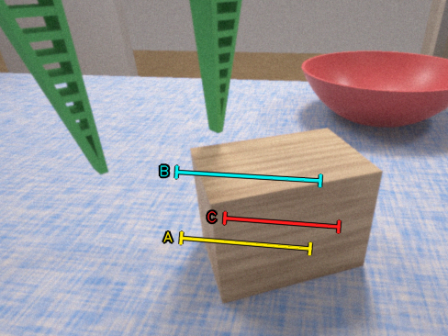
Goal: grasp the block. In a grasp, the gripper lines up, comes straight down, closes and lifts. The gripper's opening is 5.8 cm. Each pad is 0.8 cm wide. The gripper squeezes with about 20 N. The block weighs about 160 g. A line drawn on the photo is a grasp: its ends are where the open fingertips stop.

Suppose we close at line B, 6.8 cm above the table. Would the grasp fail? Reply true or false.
true
